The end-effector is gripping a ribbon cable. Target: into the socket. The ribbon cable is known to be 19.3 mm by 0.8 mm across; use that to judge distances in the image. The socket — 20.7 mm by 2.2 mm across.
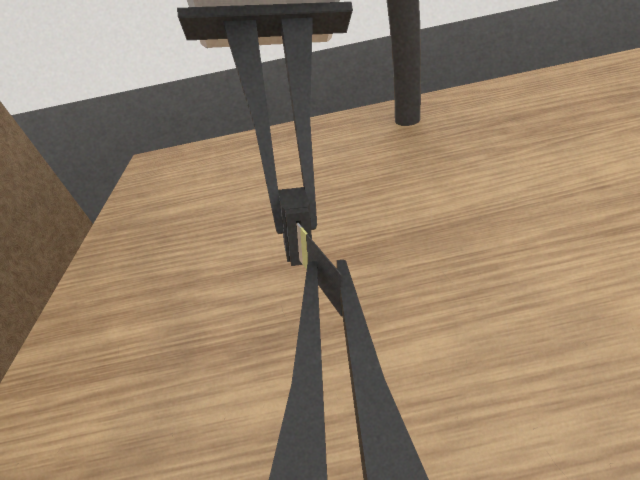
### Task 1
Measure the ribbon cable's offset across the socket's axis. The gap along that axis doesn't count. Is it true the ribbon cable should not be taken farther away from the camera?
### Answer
No
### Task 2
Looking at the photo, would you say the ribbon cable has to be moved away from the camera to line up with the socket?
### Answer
Yes
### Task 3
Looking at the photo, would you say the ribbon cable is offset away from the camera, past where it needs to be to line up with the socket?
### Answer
No
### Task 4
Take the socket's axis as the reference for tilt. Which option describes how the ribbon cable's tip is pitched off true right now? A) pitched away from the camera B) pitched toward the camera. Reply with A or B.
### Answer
B
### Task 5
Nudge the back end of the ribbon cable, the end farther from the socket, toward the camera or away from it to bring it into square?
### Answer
Toward the camera
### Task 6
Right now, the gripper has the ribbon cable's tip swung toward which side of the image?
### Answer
Left
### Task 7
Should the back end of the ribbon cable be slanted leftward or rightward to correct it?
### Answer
It should be slanted leftward.
